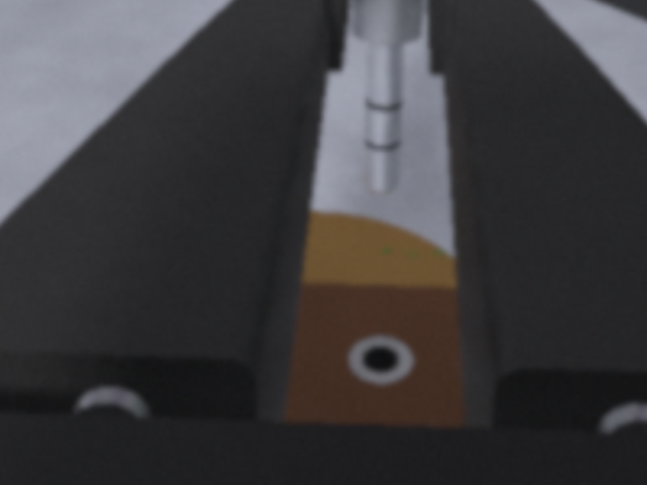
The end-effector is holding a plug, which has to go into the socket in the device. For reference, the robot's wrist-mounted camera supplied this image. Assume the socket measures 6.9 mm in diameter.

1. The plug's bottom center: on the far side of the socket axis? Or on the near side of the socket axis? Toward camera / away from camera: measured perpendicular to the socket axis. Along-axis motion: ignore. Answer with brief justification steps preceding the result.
Bottom at [380, 188], socket at [380, 359]
Gap along the axis ≈ 27.8 mm
Pushed straight in, it lands at [376, 314]
Its miss has a component of 45.2 px to the far side
Scale that way ≈ 3.84 px/mm
Offset = 45.2 / 3.84 = 11.8 mm
So: far side

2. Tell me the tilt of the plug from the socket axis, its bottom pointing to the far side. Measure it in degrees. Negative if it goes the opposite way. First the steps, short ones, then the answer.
Bottom at [380, 188]
30 mm back along its center line: [386, 31]
If it were straight, that would be at [385, 38]
The difference has a component of 7.0 px to the far side
At about 2.55 px/mm, that's 7.0 / 2.55 = 2.7 mm
Its tail end leans asin(2.7 / 30) = 5° that way, so its bottom points to the near side
So: -5

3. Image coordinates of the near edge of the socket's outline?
[380, 373]

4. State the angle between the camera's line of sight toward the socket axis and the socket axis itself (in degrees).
48

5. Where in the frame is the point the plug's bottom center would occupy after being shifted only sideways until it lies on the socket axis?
[385, 228]

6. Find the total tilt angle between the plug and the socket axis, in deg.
5
